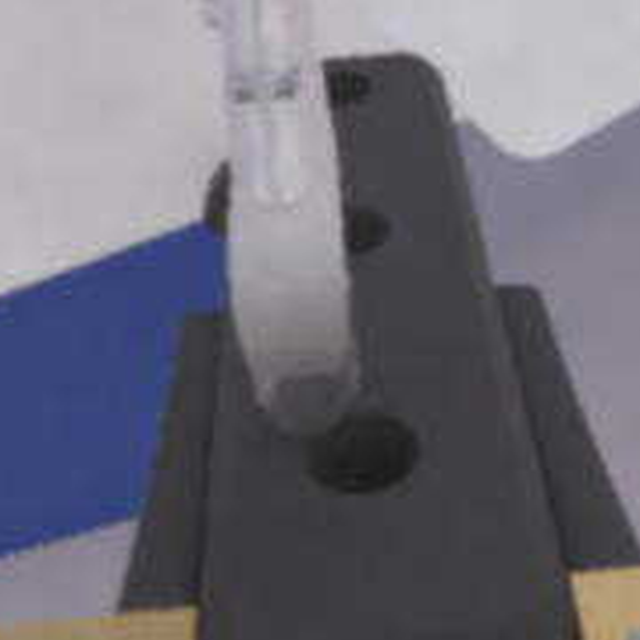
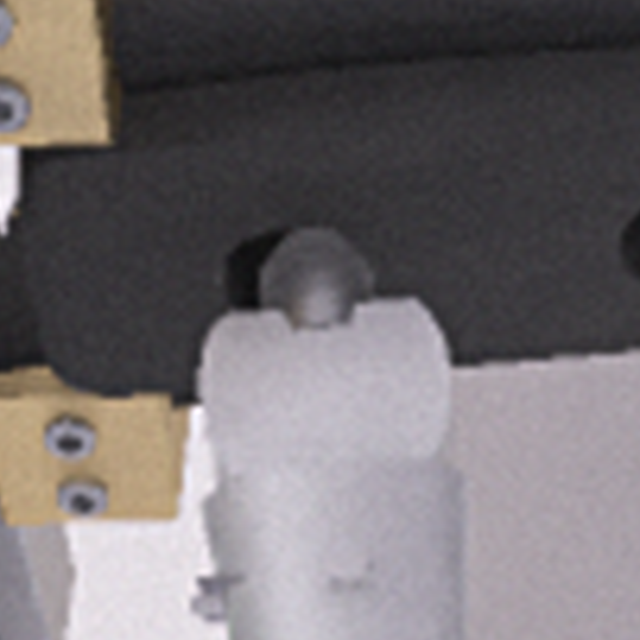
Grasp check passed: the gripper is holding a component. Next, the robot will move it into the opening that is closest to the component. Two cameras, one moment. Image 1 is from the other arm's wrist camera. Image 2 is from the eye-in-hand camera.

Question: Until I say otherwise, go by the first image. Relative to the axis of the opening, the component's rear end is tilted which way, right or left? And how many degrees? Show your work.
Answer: Leading end at [309, 410]
30 mm back along its center line: [275, 97]
If it were straight, that would be at [275, 97]
The difference has a component of 0.0 px left
At about 13.5 px/mm, that's 0.0 / 13.5 = 0.0 mm
Its rear end leans asin(0.0 / 30) = 0° that way
Answer: 0°
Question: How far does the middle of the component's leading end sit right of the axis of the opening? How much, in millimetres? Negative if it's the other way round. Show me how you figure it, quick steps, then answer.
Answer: Leading end at [309, 410], opening at [361, 450]
Gap along the axis ≈ 2.2 mm
Pushed straight in, it lands at [311, 430]
Its miss has a component of 47.8 px left
Scale that way ≈ 11.84 px/mm
Offset = 47.8 / 11.84 = 4.0 mm
Answer: -4.0
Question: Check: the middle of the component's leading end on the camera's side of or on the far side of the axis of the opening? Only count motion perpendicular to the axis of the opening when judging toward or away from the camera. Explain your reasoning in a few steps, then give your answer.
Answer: The first image: leading end at [309, 410], opening at [361, 450]
The second image: leading end at [313, 253], opening at [279, 276]
Let g be the gap along the axis, d the offset away from the first image's camera, and s the offset to the right in the first image
s ≈ -4.0 mm
In the first image it looks 3.7 mm out along the axis: 0.73 g + 0.68 d + 0.02 s = 3.7
In the second image it looks 2.9 mm across the axis (right is positive): 1.0 d + 0.06 s = 2.9
Solving: g = 2.3 mm, d = 3.1 mm
Answer: Far side
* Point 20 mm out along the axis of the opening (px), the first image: [344, 251]
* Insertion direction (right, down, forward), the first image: [0.06, 0.89, 0.45]
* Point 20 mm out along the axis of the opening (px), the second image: [292, 449]
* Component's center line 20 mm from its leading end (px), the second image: [329, 428]
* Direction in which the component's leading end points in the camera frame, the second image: [-0.10, -0.72, 0.68]
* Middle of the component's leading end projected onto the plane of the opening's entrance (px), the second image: [311, 236]
